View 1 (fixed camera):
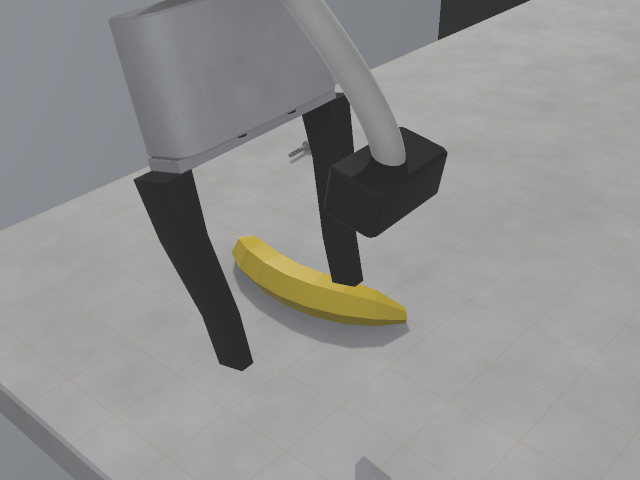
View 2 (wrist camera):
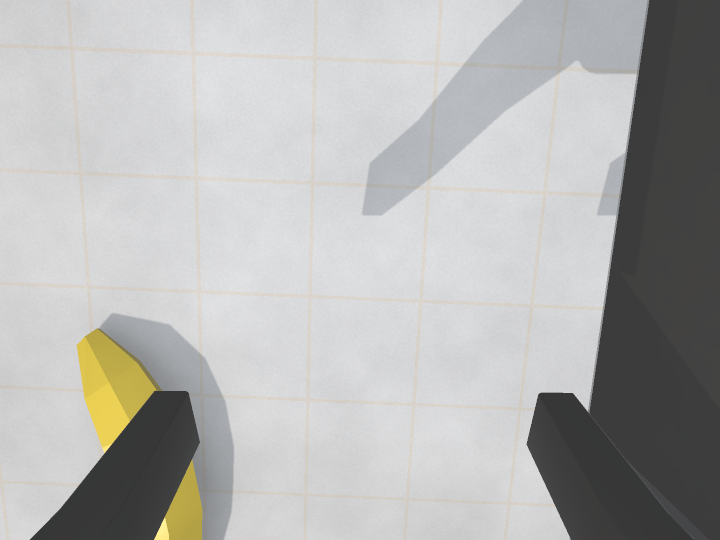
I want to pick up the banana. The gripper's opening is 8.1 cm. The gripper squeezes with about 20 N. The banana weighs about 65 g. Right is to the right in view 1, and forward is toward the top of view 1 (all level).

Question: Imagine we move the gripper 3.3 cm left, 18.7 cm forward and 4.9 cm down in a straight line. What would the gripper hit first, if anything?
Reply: Nothing
